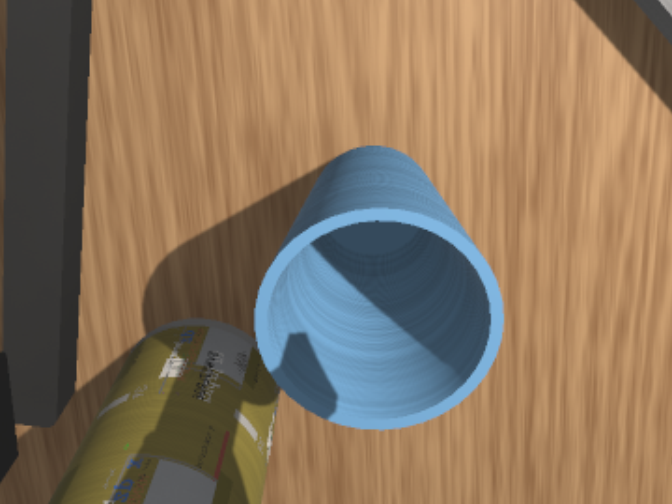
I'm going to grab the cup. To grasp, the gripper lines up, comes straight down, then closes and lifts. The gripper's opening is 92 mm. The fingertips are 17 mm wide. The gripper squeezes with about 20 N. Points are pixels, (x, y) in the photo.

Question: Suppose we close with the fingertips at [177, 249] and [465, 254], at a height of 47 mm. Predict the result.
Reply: A finger hits the cup on the way in.
